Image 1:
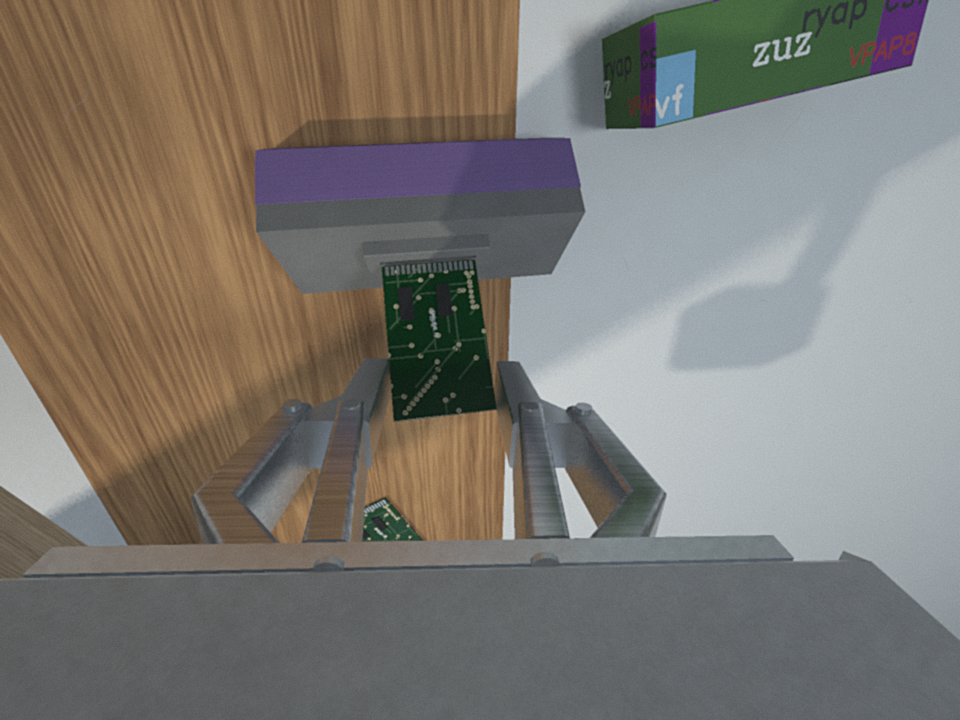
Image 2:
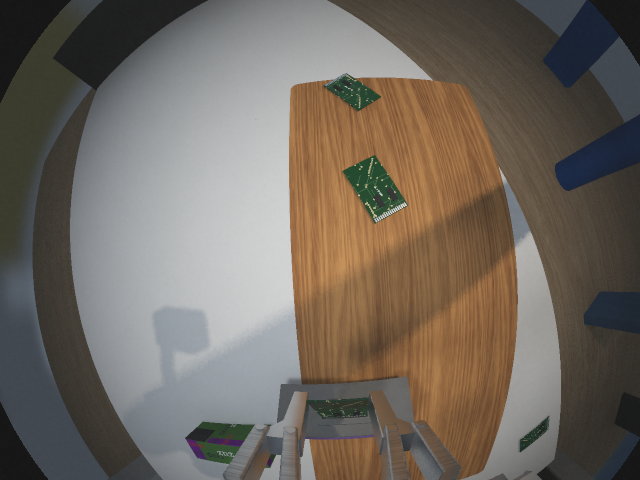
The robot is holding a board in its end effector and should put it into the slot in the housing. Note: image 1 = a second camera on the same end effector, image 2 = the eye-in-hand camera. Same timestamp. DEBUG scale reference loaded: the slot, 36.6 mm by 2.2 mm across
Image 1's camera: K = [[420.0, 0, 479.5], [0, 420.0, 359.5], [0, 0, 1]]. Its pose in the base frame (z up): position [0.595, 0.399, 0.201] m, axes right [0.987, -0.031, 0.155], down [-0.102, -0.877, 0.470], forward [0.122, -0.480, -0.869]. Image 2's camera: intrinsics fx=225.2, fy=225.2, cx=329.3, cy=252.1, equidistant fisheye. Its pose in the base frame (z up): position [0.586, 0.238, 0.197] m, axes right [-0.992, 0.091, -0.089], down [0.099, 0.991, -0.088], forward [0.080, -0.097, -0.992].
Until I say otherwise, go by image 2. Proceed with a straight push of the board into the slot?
Yes. It's lined up and straight, so slide it straight in.
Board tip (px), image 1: (428, 263)
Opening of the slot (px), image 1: (428, 260)
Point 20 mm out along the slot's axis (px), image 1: (433, 308)
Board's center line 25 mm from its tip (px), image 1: (435, 324)
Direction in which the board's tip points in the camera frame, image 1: [-0.13, -0.96, 0.26]
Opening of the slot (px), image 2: (344, 416)
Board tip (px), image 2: (344, 416)
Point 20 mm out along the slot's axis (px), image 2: (342, 412)
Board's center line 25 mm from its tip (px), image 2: (342, 410)
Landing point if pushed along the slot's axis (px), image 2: (344, 416)
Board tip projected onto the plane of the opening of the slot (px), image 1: (428, 260)
